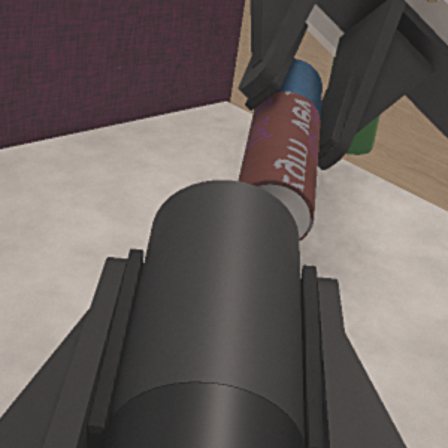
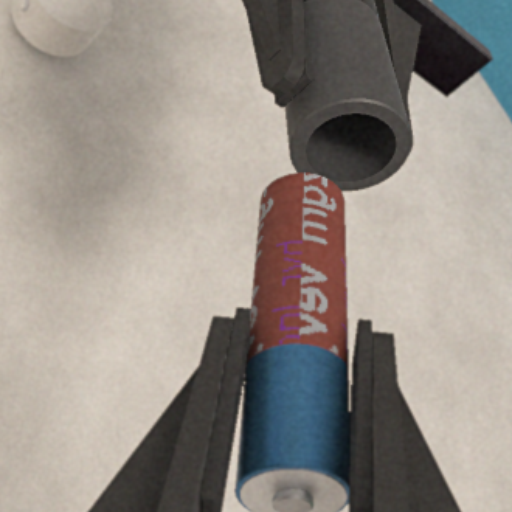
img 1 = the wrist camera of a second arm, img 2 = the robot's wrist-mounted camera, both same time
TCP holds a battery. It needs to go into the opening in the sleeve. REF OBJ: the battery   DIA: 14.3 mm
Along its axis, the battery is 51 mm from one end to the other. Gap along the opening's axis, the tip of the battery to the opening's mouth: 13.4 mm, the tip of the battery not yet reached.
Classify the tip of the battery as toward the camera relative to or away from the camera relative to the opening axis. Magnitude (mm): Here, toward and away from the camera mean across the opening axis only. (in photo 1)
Away, 6.6 mm
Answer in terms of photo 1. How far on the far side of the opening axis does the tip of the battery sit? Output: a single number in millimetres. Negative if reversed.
6.6
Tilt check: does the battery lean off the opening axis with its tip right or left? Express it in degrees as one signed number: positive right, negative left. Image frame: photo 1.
-4
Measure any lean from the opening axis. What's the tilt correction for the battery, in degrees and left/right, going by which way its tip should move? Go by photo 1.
4° right
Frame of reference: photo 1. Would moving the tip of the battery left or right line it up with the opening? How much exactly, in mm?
Left, 7.5 mm
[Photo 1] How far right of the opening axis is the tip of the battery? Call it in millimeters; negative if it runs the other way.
7.5
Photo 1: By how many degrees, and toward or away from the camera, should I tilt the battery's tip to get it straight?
4 degrees, away from the camera.
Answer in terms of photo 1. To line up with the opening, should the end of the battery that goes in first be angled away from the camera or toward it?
away
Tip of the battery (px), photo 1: (272, 216)
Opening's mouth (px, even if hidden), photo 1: (225, 237)
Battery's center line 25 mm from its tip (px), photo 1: (283, 141)
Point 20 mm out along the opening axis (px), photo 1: (232, 159)
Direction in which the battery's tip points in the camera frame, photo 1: [-0.12, 0.42, -0.90]
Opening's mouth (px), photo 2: (351, 148)
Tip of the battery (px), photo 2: (302, 202)
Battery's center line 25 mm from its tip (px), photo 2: (298, 325)
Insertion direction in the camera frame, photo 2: [-0.09, -0.63, 0.78]
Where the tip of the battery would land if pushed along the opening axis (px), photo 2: (296, 149)
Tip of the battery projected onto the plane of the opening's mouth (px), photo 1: (271, 272)
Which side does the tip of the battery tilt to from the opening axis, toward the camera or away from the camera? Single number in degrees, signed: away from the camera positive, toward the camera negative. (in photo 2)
1
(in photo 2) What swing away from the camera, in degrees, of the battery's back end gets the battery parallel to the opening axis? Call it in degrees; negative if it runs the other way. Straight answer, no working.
1
